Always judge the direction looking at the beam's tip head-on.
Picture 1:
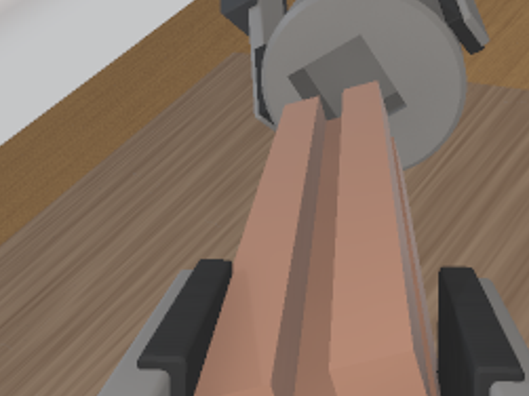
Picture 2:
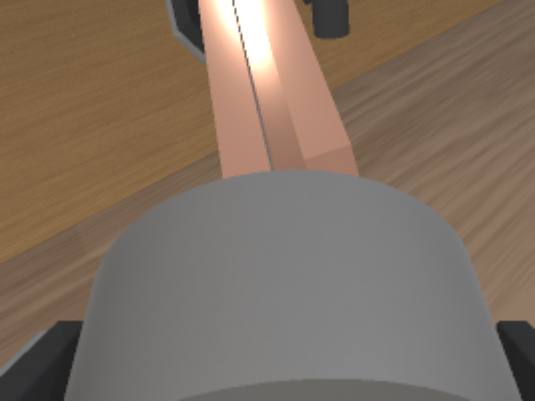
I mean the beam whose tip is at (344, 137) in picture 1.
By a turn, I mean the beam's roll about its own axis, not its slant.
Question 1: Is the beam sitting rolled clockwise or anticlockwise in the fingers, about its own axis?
Clockwise
